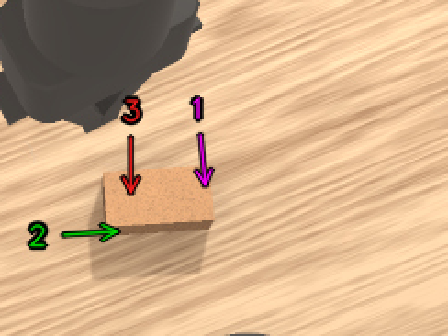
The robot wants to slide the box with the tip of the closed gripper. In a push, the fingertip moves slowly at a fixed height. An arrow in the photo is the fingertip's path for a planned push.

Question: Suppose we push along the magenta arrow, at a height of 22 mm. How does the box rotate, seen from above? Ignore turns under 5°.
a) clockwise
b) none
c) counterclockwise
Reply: a

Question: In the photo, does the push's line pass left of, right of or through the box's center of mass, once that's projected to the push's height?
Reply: Right of it

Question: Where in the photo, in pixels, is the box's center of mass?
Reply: (156, 201)
